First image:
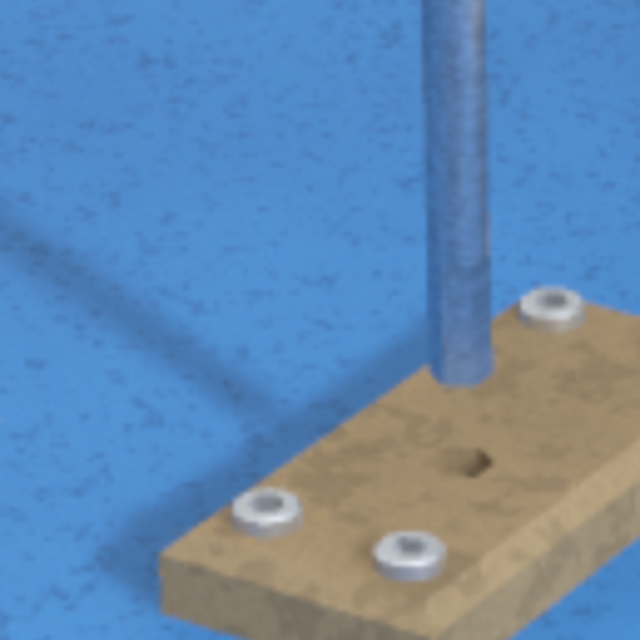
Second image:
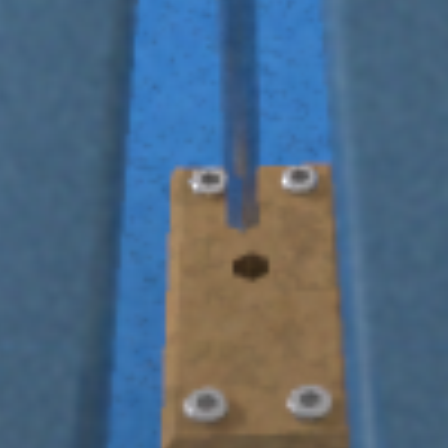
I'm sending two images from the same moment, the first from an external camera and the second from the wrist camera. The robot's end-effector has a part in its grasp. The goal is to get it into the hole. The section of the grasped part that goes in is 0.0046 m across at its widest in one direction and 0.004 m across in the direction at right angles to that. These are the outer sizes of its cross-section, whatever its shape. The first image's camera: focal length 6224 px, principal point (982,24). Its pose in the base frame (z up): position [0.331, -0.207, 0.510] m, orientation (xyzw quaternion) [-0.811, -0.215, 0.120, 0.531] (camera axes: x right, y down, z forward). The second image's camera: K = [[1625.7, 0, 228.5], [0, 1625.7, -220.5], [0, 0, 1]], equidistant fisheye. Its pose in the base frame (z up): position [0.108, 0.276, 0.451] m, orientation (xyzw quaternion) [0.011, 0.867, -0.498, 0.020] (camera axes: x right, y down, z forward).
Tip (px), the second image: (243,220)
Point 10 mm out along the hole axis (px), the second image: (248,212)
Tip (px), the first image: (461,376)
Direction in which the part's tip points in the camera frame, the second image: [0.03, 0.86, 0.50]
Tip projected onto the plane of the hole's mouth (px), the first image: (461,469)
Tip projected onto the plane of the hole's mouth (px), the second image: (245,261)
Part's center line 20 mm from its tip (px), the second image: (239,102)

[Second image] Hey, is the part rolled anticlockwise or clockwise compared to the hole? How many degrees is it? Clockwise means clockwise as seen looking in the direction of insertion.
Hard to tell from this view: somewhere between 4 deg clockwise and 24 deg anticlockwise. A closer look or another angle would help.
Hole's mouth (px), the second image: (251,266)
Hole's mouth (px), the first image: (460,461)
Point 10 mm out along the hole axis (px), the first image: (459,340)
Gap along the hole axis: 7.7 mm

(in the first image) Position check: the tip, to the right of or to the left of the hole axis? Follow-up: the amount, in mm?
Right, 0.1 mm
